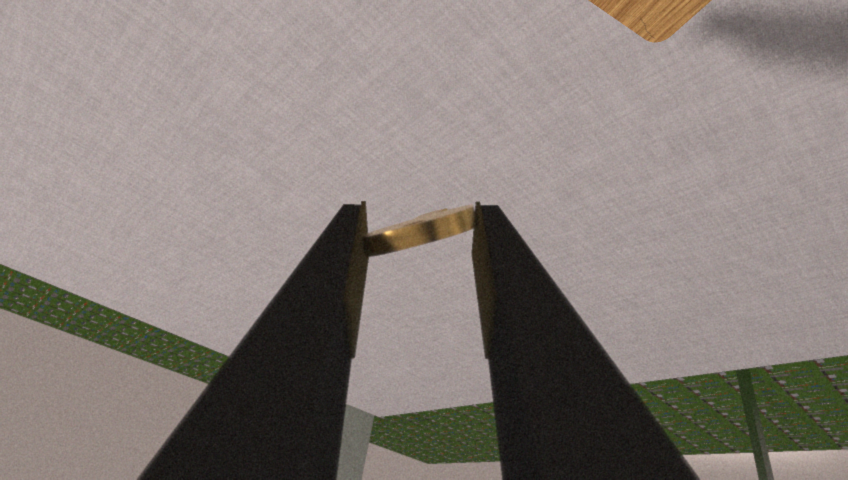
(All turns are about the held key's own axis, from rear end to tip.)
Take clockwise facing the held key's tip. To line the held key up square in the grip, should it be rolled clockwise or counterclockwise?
counterclockwise
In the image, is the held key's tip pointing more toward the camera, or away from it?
away
